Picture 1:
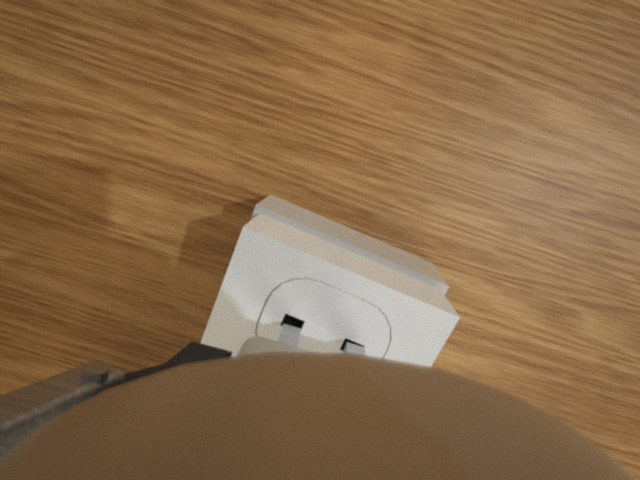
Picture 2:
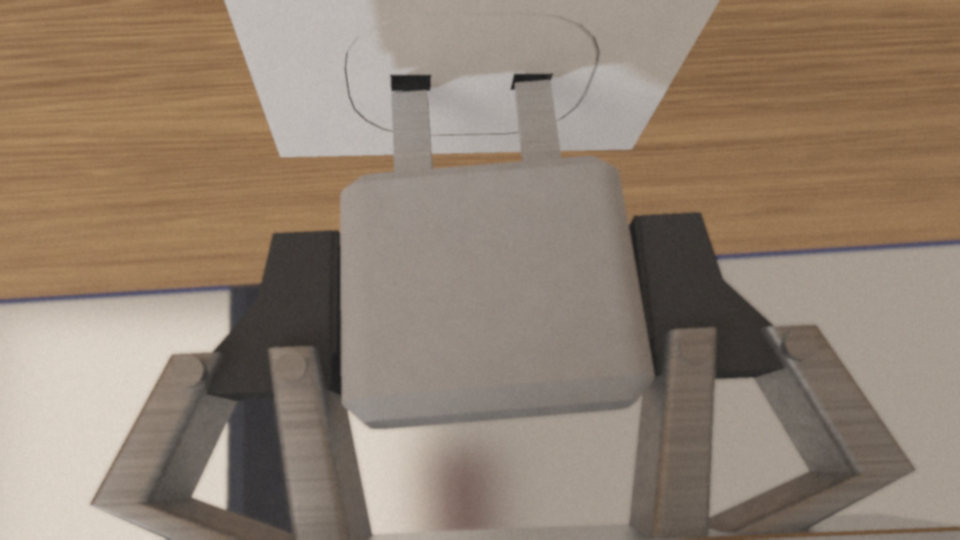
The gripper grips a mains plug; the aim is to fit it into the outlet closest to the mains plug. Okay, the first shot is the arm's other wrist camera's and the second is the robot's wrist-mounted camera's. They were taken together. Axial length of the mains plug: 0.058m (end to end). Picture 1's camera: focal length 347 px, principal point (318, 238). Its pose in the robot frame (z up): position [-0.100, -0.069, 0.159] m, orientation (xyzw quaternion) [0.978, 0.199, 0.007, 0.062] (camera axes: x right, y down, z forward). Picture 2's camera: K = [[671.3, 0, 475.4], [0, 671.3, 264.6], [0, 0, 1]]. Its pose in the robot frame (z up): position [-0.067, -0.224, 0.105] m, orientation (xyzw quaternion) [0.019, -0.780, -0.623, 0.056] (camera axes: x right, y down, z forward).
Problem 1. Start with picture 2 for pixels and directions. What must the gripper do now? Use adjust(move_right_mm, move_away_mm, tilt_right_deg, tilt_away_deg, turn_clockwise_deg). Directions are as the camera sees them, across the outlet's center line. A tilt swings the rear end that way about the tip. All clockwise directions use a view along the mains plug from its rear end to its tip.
adjust(0.2, 0.3, 0, 0, 7)
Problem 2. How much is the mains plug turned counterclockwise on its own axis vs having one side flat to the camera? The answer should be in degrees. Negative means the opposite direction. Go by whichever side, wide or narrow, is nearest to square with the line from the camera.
-1
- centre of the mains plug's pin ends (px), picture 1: (322, 339)
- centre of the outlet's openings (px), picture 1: (322, 335)
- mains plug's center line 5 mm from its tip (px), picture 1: (321, 348)
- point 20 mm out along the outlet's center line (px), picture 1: (318, 372)
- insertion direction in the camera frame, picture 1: [0.07, -0.25, 0.97]
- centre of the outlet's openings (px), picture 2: (471, 82)
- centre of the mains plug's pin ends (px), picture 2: (471, 91)
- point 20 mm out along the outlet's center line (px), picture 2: (480, 180)
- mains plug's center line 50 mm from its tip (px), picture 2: (495, 365)
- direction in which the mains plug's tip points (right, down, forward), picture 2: [-0.08, -0.93, 0.35]
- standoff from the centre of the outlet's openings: 2.1 mm
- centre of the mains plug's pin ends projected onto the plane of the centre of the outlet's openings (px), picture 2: (470, 81)
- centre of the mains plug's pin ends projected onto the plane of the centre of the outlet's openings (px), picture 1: (322, 336)
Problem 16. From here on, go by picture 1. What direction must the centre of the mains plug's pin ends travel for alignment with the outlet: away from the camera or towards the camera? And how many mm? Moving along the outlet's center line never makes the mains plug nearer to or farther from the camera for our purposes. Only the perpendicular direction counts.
towards, 0.3 mm
